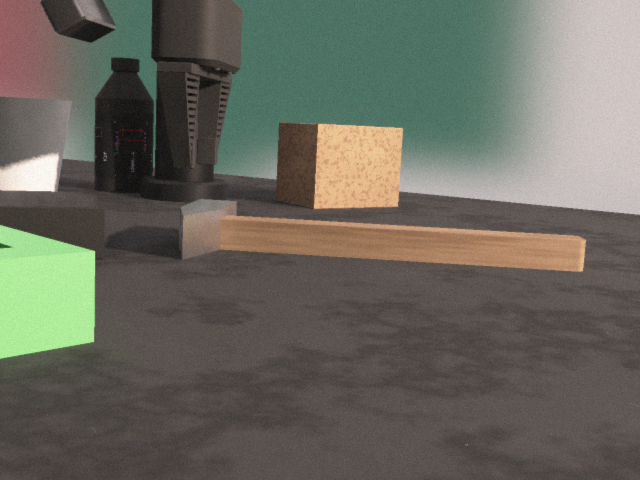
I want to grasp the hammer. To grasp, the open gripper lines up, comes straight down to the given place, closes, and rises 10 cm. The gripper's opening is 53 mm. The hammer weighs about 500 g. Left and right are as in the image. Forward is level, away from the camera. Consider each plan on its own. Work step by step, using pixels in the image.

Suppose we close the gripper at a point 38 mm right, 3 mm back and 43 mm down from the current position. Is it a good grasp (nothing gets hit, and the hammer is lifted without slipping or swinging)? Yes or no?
Open fingertips: [242, 239] and [258, 229]
Their height above the table: 10 mm
Way in: clear.
The fingers overlap it by 10 mm from their tips.
Width at the pads: 23 mm
Once gripped, the pads press on it head-on.
Weight: about 500 g
Center of mass: [230, 227], 15 mm horizontally from the middle of where it's gripped
The pads can hold that.
Answer: Yes

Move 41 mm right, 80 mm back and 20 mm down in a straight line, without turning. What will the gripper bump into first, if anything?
Path of the gripper's tip: [195, 165] to [245, 212]
Height above the table: 53 mm to 33 mm
Nothing is in the way.
Answer: Nothing
